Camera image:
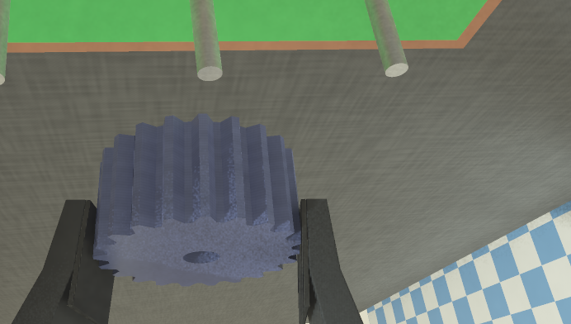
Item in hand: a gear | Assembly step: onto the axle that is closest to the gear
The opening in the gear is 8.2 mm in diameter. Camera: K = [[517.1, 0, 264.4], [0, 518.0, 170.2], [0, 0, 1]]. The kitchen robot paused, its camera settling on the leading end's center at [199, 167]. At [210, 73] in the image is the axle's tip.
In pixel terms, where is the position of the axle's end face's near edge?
[209, 66]
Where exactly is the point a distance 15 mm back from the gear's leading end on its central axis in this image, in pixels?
[200, 224]
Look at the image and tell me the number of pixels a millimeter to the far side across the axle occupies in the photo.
2.3
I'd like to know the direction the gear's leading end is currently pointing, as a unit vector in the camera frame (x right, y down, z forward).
[-0.08, -0.88, 0.47]
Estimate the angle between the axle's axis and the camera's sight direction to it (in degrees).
55
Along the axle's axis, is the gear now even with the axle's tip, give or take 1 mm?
no
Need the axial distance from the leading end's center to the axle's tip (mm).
23.9
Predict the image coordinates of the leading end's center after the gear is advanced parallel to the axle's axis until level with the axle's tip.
[191, 85]
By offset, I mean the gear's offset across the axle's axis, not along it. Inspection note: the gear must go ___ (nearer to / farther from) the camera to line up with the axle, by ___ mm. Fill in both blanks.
Nearer to, 4.5 mm
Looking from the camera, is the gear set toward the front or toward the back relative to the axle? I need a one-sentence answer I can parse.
It is set toward the back.
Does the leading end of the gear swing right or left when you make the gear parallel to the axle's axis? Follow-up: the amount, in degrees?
4 deg left
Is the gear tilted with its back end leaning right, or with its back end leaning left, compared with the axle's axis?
left
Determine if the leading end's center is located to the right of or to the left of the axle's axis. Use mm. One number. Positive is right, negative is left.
-5.2
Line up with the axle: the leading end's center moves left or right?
right
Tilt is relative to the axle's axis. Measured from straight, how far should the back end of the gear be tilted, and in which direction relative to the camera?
4°, away from the camera
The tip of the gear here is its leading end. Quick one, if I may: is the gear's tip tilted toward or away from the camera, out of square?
Away
